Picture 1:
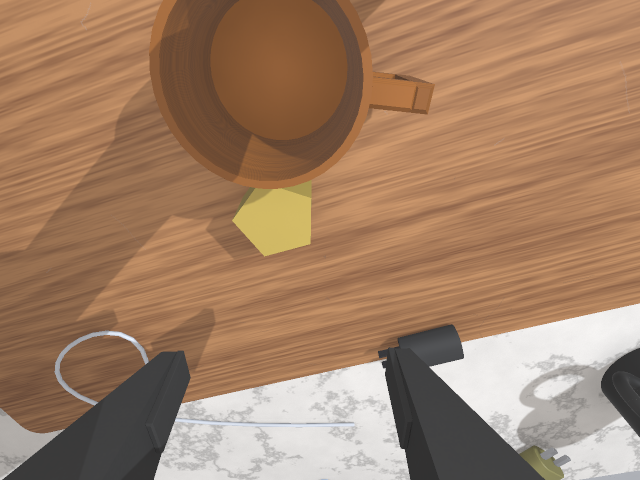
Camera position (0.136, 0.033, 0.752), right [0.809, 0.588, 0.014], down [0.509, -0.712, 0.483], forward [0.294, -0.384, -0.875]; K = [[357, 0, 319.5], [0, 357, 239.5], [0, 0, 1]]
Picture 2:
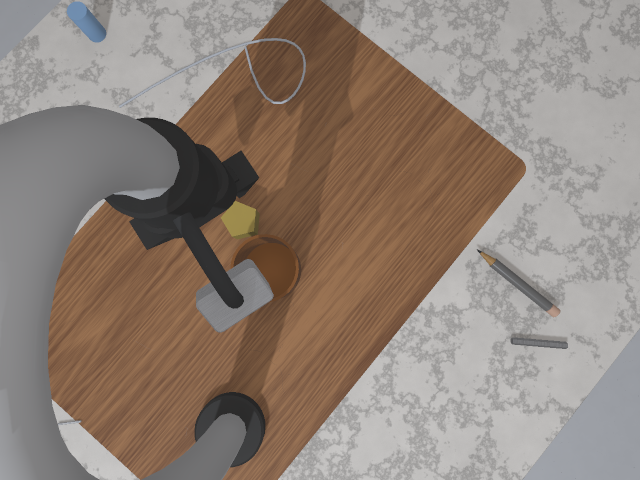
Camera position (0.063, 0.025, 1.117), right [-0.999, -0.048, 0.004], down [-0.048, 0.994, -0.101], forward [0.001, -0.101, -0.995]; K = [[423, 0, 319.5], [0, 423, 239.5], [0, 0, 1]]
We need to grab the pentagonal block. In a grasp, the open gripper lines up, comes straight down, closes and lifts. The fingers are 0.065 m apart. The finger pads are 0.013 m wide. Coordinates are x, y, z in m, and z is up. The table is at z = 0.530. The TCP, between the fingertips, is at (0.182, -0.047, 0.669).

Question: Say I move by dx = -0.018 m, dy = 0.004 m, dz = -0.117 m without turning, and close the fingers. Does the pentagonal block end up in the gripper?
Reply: Yes.
